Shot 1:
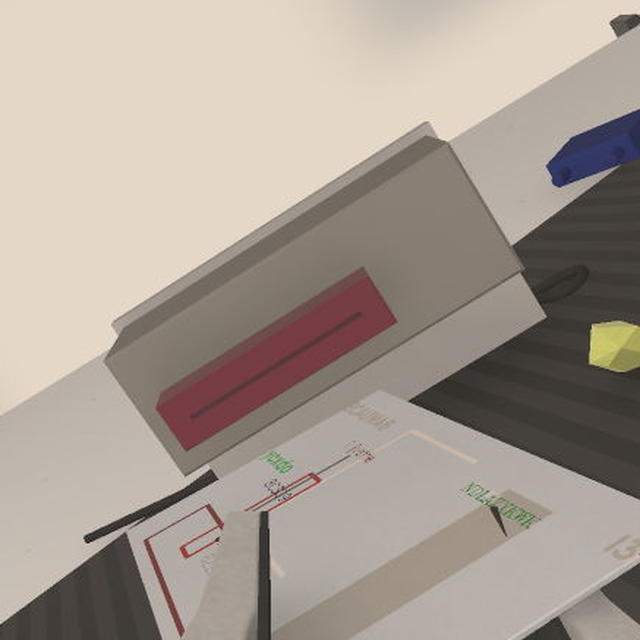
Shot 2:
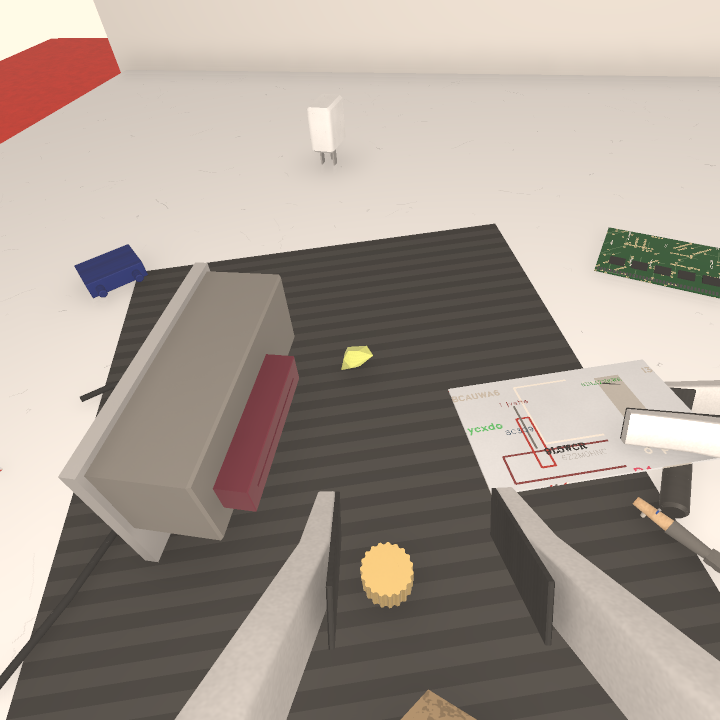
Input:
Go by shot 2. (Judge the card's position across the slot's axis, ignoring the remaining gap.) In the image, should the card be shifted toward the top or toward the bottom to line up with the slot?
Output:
Toward the bottom
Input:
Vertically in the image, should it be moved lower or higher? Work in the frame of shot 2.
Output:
Lower
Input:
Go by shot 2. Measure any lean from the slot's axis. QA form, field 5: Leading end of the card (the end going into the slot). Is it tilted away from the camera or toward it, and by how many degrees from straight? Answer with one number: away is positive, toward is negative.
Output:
-10°
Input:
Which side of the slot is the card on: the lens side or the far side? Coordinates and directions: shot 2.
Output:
the lens side
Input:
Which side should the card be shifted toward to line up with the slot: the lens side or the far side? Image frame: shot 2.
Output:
the far side
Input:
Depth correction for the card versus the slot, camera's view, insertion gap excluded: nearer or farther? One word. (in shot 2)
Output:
farther
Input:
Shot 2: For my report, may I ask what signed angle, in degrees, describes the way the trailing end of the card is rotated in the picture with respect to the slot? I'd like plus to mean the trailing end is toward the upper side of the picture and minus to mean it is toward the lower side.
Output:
+14°
